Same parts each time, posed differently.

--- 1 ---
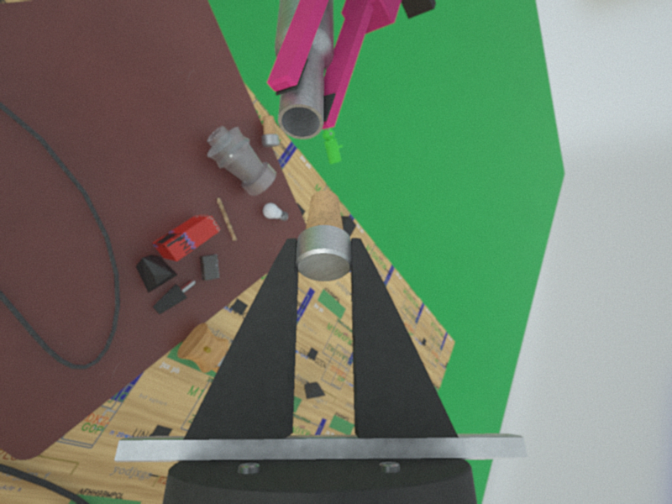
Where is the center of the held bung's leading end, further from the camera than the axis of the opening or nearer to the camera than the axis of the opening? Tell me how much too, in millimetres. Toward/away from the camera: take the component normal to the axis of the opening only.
Further, 20.9 mm
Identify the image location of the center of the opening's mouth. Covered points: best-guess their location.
[300, 122]
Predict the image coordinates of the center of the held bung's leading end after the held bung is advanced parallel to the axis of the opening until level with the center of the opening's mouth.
[325, 159]

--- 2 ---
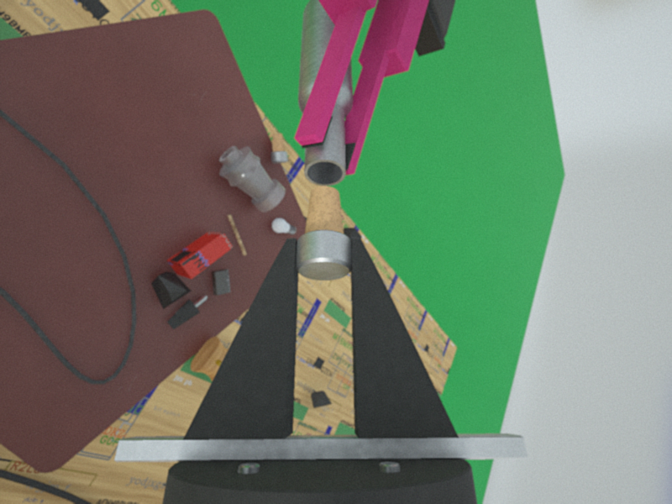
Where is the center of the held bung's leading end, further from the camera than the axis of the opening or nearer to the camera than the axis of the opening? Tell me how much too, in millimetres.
0.0 mm
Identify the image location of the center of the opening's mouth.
[324, 173]
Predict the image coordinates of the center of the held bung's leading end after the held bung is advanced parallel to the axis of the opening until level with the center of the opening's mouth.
[324, 173]

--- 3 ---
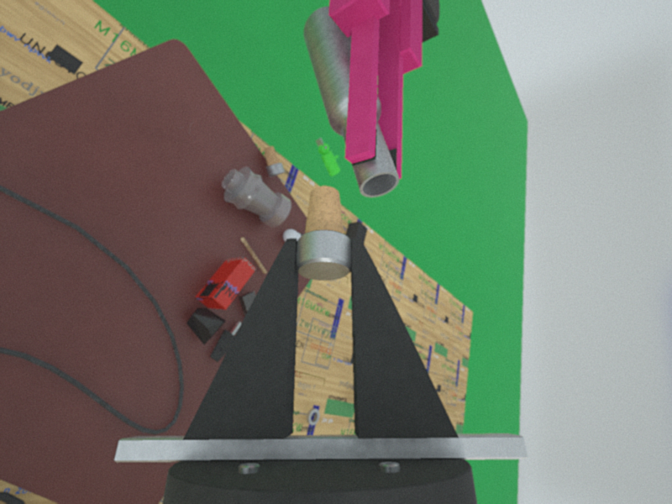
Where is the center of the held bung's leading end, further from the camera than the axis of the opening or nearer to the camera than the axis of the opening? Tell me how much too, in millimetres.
Nearer, 10.6 mm
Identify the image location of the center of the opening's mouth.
[379, 185]
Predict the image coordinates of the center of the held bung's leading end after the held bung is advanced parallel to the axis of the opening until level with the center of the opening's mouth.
[323, 189]

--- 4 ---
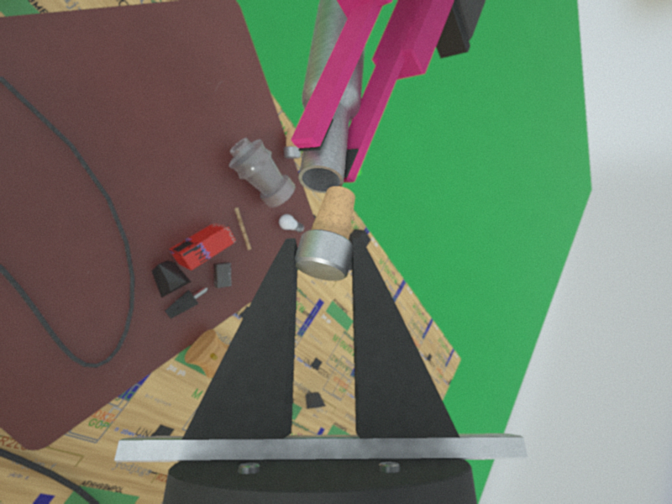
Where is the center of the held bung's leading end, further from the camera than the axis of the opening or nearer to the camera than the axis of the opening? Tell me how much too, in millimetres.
Further, 6.1 mm
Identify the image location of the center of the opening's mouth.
[321, 180]
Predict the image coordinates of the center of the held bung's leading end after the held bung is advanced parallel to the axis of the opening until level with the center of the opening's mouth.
[341, 191]

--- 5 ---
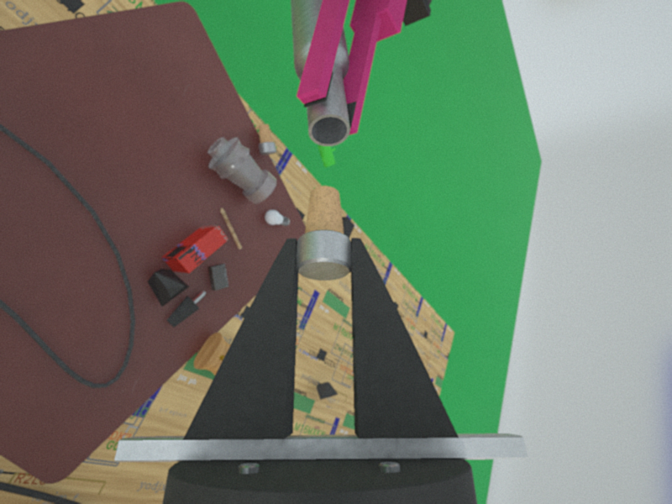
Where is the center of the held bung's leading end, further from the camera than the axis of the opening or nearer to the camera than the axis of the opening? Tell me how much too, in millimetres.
Further, 8.4 mm
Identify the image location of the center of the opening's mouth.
[329, 131]
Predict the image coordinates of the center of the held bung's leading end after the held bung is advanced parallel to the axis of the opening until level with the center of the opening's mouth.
[320, 146]

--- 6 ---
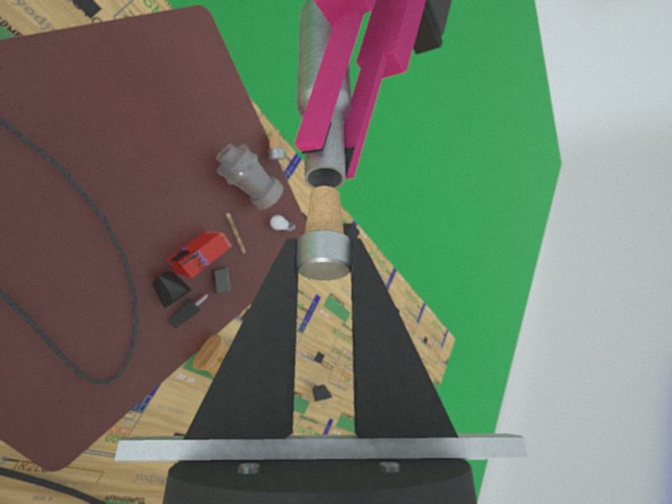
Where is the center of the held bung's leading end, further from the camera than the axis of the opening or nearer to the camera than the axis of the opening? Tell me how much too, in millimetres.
Nearer, 2.2 mm
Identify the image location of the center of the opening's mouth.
[325, 179]
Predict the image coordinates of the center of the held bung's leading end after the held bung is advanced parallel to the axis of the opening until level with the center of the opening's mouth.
[324, 175]

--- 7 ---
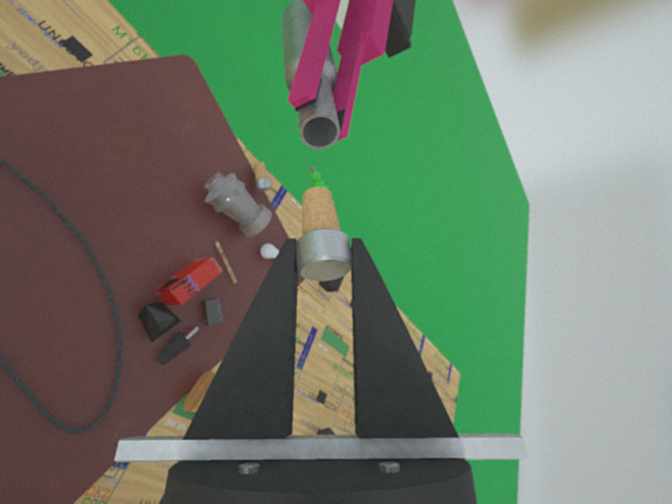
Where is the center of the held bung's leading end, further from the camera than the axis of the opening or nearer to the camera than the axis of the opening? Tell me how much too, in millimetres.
Further, 10.3 mm
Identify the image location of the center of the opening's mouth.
[320, 132]
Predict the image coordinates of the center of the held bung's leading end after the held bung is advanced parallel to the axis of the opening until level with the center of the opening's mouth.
[311, 152]

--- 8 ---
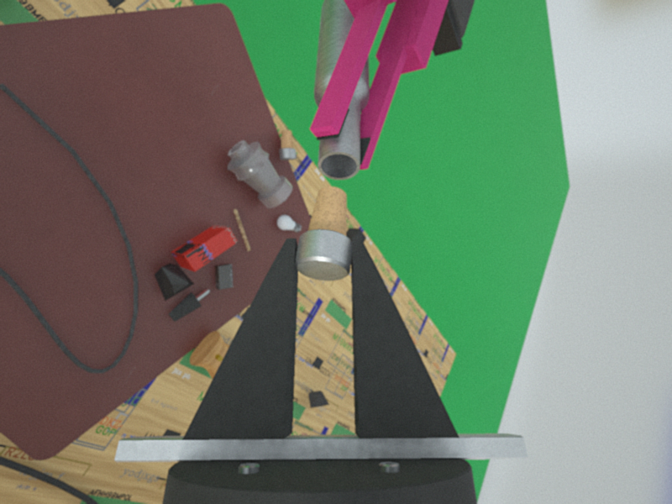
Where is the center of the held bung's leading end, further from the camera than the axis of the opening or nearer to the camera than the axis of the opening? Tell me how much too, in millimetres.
Further, 3.3 mm
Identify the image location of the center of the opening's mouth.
[338, 166]
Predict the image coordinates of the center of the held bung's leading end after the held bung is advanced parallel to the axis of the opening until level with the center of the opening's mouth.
[333, 171]
